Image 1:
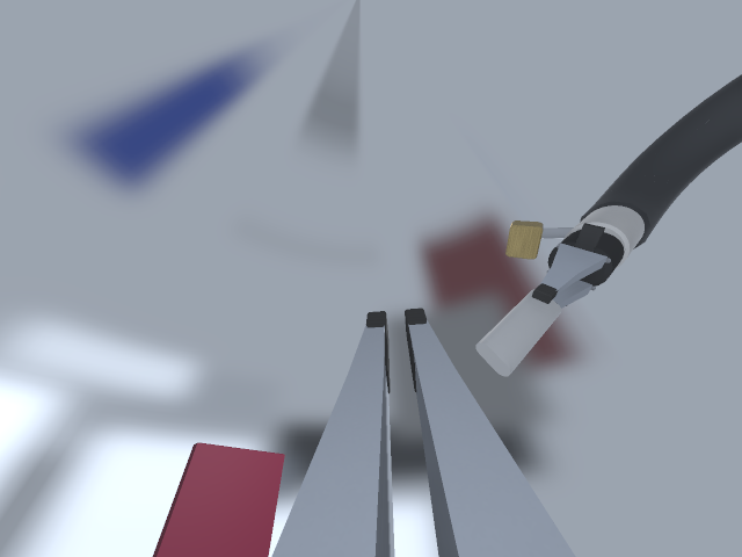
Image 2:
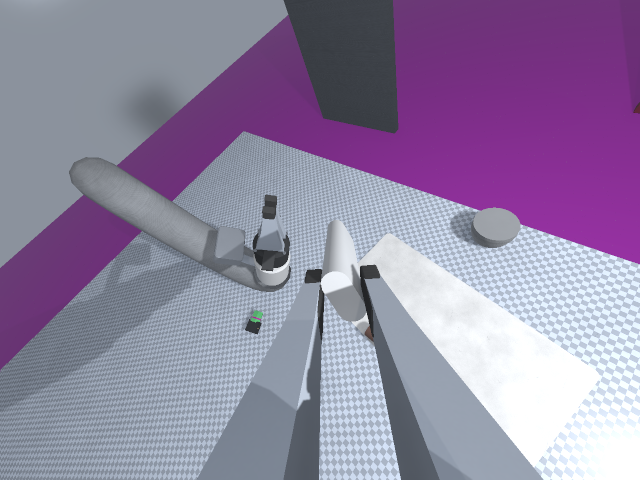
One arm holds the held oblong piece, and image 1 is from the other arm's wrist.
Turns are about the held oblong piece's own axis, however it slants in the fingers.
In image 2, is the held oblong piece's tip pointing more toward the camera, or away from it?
Away
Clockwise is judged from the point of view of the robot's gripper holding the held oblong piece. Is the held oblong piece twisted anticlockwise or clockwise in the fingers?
Anticlockwise
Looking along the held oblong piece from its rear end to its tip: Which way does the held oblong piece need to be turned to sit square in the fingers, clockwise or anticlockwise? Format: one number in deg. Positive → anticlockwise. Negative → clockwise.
-25
